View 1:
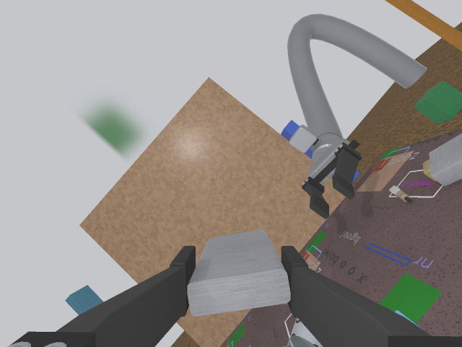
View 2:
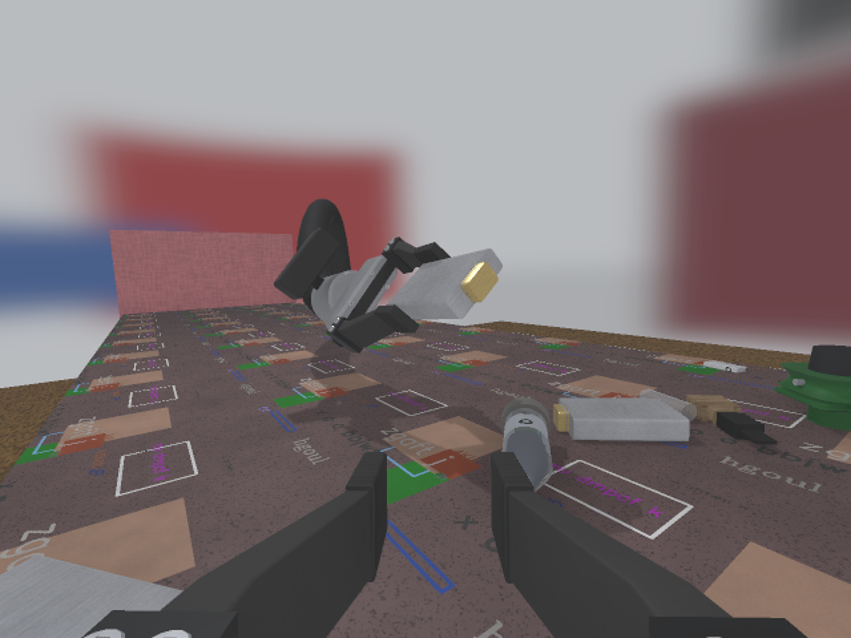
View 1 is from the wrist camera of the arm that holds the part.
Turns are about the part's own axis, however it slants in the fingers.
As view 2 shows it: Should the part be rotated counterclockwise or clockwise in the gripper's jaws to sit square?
counterclockwise
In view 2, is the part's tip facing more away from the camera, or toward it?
toward
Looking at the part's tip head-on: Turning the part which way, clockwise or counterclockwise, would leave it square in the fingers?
counterclockwise
